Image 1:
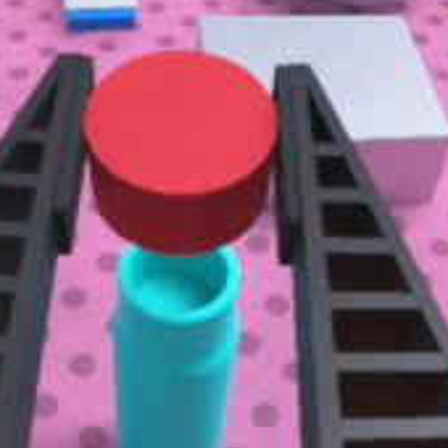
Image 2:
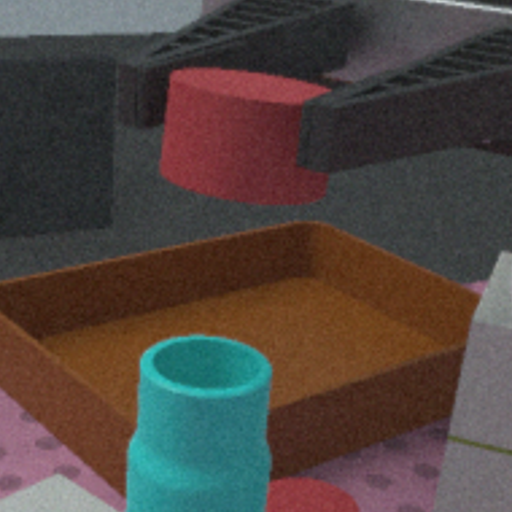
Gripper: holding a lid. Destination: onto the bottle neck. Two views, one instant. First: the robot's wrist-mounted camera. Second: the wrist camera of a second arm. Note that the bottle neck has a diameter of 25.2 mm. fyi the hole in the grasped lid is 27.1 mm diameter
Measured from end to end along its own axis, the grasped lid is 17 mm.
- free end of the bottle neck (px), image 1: [178, 271]
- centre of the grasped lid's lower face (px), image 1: [179, 182]
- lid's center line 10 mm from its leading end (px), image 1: [180, 144]
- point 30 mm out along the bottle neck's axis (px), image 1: [184, 170]
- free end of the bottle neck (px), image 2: [206, 363]
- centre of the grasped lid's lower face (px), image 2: [242, 181]
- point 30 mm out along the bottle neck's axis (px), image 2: [217, 212]
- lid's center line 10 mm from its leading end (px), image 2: [251, 125]
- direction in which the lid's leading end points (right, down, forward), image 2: [-0.13, 0.90, 0.42]
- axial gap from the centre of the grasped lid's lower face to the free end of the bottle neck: 34.2 mm
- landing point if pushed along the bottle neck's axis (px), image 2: [228, 351]
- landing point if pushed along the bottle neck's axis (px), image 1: [174, 298]

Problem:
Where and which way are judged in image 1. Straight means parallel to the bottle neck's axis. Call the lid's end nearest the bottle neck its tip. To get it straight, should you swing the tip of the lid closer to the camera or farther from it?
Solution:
closer

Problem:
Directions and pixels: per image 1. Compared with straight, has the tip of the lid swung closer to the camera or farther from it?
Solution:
farther

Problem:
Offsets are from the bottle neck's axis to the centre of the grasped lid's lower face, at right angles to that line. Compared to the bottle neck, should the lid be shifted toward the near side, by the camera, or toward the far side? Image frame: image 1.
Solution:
Toward the far side, 6.9 mm.

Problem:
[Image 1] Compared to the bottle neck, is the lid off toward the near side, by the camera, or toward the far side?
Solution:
Toward the near side, 6.9 mm.

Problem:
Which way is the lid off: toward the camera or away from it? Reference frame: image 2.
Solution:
Away from the camera, 5.7 mm.

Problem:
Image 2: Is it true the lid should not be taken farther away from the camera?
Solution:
Yes

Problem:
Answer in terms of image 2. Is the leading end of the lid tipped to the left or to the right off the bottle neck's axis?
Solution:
left

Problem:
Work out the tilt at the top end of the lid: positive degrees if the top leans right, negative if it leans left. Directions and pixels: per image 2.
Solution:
+4°
